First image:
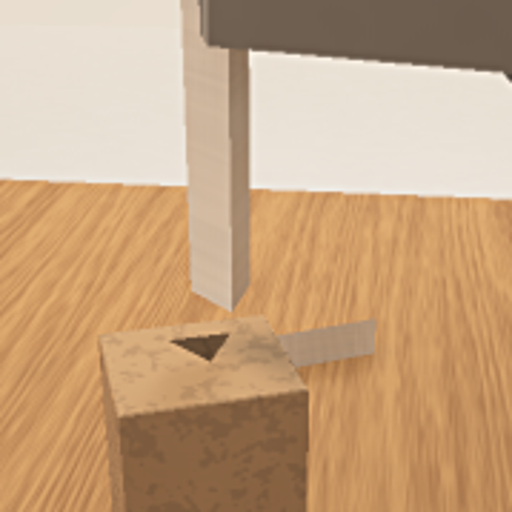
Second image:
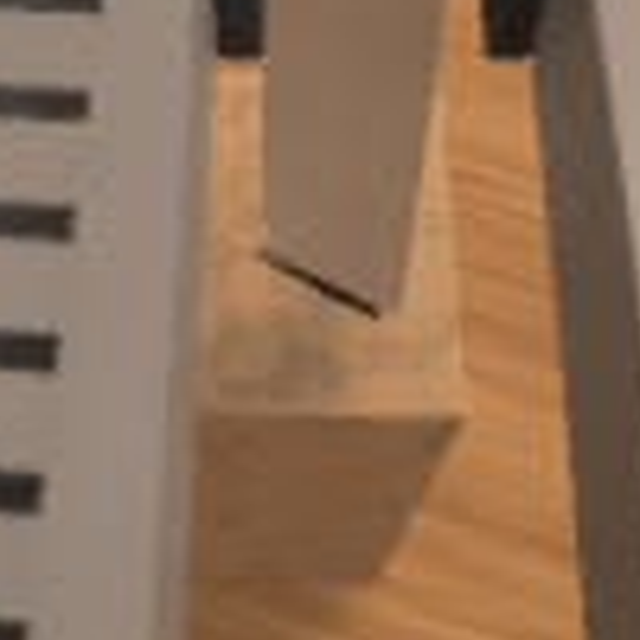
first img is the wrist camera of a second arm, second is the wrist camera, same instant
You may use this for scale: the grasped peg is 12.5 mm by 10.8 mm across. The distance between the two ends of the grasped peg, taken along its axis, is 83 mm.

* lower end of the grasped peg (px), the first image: (224, 295)
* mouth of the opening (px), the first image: (203, 344)
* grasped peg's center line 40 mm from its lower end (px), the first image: (221, 106)
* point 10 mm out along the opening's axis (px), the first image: (201, 300)
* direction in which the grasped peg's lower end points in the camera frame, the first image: [-0.01, 0.88, 0.47]
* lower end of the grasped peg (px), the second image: (353, 251)
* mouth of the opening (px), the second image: (335, 256)
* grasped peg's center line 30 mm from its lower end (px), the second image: (370, 42)
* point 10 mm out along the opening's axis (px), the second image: (347, 203)
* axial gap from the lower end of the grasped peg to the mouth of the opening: 10 mm
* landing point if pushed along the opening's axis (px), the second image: (339, 303)
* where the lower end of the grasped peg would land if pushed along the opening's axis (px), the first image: (226, 341)

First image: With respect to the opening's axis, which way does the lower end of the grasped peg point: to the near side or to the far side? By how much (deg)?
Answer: far side, 4 deg

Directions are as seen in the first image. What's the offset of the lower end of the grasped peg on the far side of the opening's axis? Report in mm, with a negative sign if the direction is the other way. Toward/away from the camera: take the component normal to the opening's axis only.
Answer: +1

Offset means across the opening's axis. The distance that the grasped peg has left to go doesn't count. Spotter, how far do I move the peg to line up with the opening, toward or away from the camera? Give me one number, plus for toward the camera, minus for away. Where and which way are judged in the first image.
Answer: +1 mm

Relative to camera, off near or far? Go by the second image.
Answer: Near

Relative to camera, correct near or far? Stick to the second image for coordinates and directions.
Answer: Far
